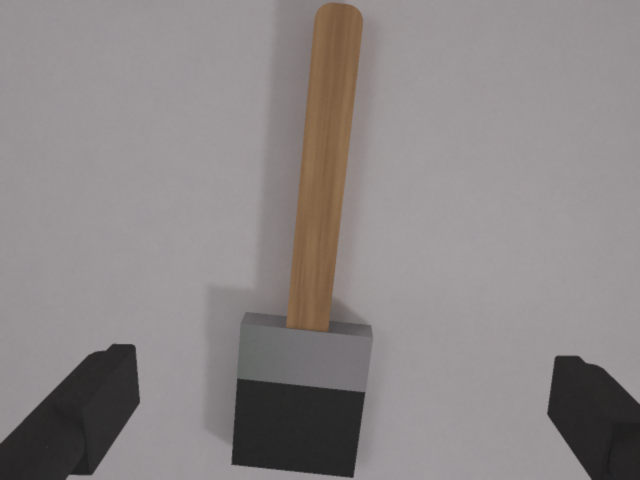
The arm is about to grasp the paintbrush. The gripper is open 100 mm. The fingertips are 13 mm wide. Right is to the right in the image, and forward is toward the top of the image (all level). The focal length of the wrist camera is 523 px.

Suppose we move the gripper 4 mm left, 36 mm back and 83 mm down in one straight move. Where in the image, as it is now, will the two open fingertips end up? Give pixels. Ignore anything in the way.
(208, 354) and (450, 360)

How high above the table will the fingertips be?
21 mm

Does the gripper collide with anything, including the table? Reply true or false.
false
